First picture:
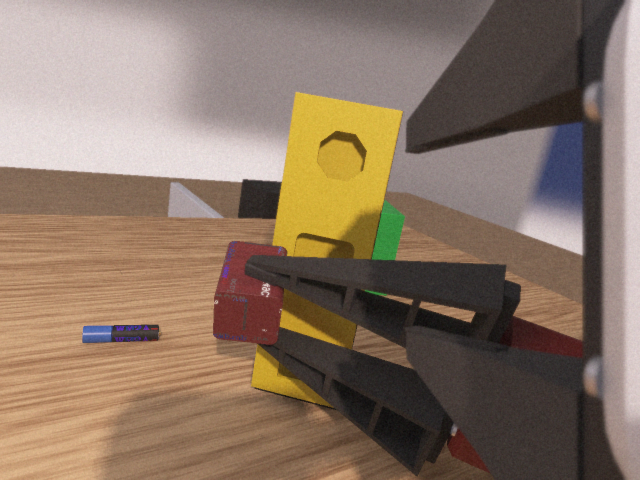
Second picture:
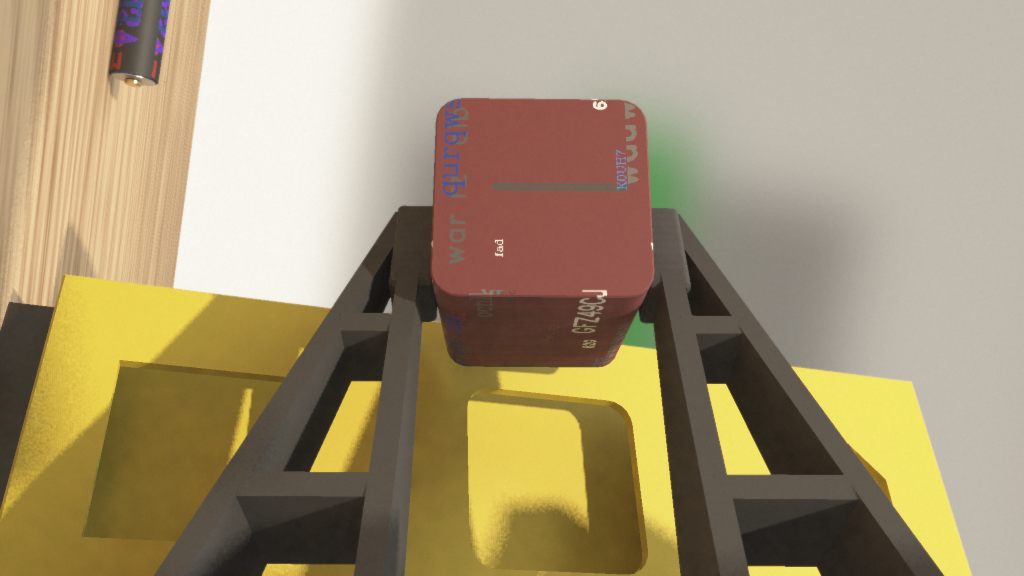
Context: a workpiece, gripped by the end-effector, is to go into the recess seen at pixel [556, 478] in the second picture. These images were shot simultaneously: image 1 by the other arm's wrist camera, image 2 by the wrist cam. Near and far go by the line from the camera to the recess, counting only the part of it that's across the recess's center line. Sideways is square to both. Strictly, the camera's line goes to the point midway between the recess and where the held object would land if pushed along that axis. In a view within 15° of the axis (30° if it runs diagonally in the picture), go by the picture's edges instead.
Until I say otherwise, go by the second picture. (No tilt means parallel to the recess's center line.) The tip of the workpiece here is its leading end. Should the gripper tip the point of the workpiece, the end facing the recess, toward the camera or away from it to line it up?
Toward the camera
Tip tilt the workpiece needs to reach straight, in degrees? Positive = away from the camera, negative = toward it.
-21.5°
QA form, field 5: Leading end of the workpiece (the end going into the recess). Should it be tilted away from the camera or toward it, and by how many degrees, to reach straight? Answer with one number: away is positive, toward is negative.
-21.5°
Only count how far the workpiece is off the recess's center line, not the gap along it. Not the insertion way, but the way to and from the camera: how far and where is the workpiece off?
21.2 mm too far from the camera
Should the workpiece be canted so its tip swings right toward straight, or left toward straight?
Left
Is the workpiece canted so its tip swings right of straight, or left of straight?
Right
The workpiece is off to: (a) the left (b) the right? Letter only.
a
